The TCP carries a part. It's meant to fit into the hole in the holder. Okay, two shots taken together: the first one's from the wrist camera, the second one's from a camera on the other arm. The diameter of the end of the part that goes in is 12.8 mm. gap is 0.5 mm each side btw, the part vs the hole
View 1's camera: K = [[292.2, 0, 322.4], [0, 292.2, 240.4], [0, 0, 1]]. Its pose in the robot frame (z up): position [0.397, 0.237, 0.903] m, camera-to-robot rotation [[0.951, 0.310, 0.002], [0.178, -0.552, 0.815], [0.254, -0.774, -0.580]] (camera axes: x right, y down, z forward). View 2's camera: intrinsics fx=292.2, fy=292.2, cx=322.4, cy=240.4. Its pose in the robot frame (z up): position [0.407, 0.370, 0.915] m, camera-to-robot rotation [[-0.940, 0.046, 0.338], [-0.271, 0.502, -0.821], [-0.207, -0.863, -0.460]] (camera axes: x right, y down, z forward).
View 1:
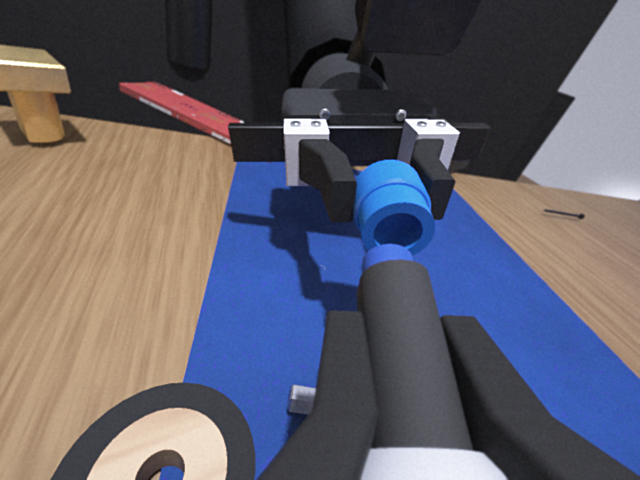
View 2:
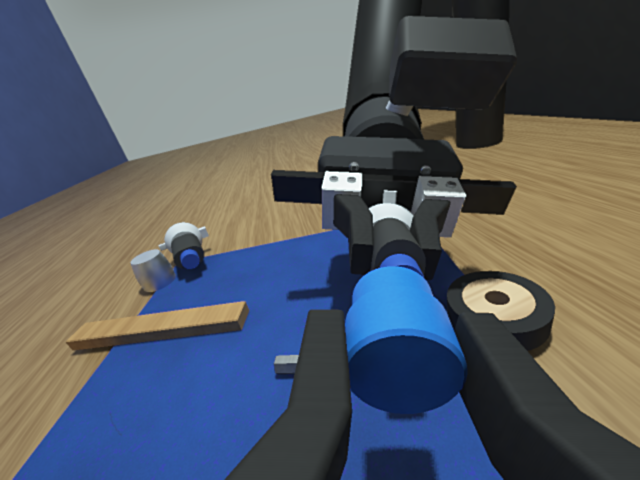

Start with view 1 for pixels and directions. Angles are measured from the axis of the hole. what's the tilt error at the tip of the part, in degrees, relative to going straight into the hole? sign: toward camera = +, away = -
+10°

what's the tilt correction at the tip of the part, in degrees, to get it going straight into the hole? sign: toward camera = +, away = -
-10°

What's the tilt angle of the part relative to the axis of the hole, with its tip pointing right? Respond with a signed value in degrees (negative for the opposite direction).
+4

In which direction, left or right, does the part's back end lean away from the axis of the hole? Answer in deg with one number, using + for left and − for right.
+4
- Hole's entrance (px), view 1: (397, 233)
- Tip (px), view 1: (386, 259)
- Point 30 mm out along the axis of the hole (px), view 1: (424, 323)
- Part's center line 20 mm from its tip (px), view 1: (397, 332)
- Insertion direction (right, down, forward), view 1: [0.02, -0.63, 0.78]
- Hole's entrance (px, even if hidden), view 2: (391, 299)
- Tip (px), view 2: (402, 284)
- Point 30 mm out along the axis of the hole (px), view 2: (383, 246)
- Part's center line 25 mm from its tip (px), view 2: (392, 255)
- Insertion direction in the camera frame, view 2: [-0.11, 0.45, -0.89]
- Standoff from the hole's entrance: 9.5 mm
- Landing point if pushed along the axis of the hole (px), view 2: (407, 304)
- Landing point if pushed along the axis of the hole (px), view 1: (381, 236)
